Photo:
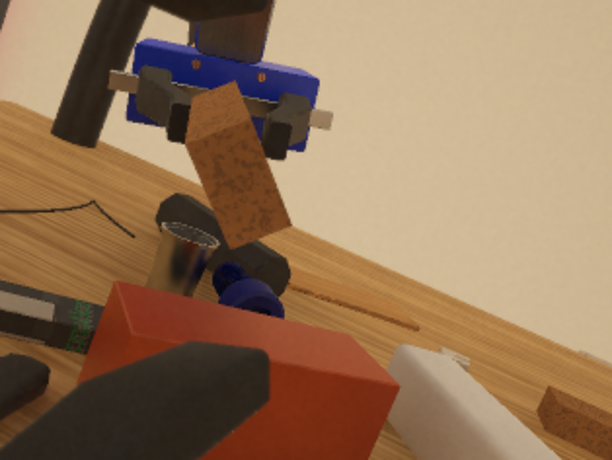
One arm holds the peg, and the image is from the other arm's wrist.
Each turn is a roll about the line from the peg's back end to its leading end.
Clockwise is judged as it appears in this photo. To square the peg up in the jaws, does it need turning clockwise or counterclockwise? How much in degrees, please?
32° clockwise

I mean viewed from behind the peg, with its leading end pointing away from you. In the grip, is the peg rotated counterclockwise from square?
no

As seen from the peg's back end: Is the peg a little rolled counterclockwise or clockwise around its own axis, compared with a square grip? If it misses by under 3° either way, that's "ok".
clockwise

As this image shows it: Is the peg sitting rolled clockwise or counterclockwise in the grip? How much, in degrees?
32° counterclockwise
